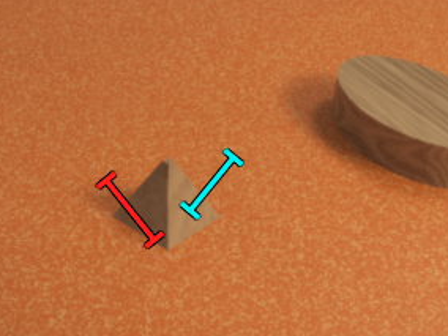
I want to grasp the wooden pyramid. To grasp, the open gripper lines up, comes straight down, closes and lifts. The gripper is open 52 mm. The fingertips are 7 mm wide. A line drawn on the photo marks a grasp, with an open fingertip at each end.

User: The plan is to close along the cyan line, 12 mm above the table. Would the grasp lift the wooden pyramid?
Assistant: No
